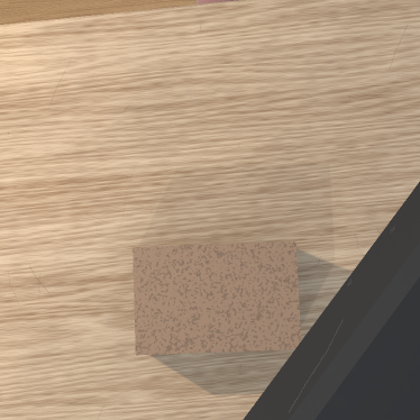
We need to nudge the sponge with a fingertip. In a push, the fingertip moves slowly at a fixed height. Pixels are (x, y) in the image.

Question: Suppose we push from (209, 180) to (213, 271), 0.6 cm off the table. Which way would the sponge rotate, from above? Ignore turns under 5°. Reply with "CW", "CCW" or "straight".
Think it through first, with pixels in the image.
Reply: In the image, it goes mostly down.
The center of mass is at (214, 297).
The push's line passes through the center of mass.
Pushing down, through the center of mass, slides it with almost no turn.
Answer: straight
